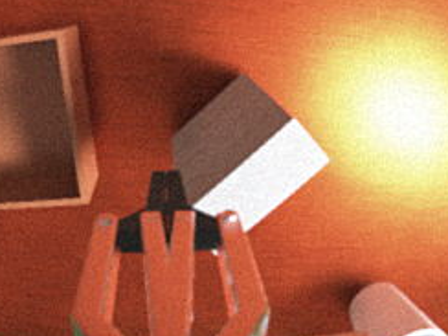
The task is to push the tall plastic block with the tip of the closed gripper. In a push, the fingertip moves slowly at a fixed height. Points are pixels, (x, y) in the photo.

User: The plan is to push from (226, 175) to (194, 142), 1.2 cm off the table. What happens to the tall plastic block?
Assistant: It slides, and turns clockwise by about 35° (seen from above).
